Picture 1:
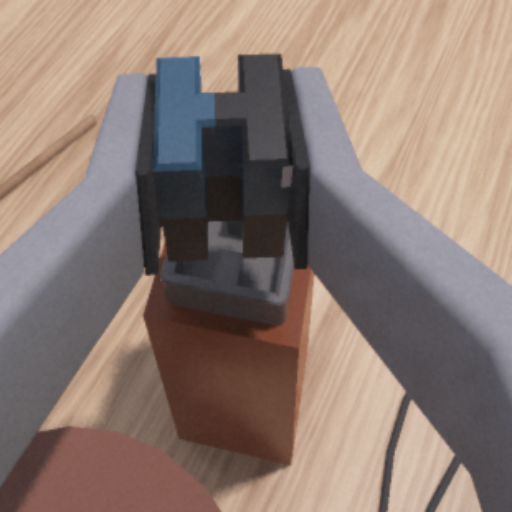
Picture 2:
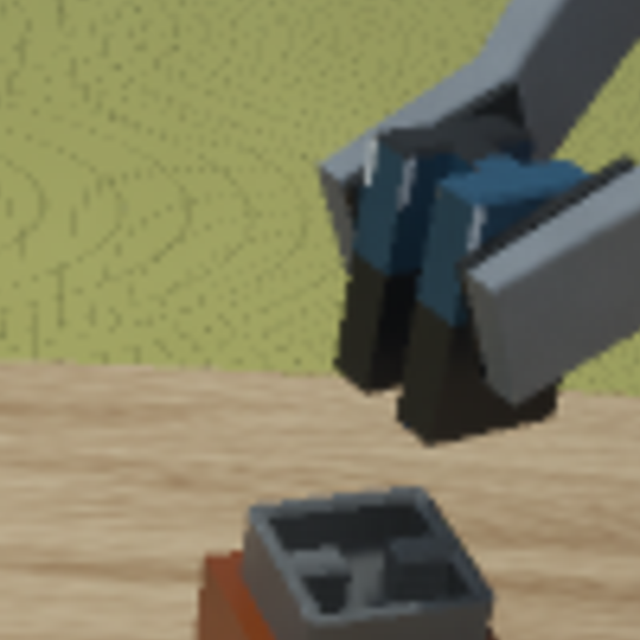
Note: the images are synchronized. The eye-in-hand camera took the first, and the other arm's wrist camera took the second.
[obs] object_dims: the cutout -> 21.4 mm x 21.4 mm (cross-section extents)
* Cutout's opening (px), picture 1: (234, 233)
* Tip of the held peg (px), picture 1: (224, 207)
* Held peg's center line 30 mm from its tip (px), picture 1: (221, 122)
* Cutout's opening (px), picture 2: (370, 550)
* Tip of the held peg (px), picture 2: (442, 397)
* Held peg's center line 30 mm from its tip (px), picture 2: (482, 188)
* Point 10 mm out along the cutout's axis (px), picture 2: (380, 489)
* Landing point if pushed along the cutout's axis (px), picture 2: (417, 543)
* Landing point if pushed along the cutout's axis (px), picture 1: (229, 263)
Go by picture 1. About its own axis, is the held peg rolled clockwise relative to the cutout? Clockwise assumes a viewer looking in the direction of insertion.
No
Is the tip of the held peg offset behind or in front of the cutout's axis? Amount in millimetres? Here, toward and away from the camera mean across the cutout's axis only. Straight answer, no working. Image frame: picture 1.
In front, 6.7 mm
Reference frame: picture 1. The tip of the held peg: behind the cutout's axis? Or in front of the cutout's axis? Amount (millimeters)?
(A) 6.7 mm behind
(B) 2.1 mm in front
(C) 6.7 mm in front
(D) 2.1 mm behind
C
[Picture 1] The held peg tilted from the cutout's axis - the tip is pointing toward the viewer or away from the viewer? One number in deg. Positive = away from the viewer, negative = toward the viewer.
3
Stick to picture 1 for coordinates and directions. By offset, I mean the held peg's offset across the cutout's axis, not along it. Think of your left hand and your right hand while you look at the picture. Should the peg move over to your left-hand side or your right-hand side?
It should move over to the right-hand side.
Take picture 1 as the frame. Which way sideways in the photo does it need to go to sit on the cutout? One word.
right
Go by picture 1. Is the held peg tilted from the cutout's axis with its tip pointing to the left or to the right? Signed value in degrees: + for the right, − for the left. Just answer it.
-1
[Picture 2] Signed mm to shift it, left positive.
6.0 mm
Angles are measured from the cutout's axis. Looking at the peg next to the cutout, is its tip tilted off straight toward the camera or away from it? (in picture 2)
Its tip is tilted off toward the camera.
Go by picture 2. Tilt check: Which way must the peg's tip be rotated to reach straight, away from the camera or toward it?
The tip must be rotated 3° away from the camera.
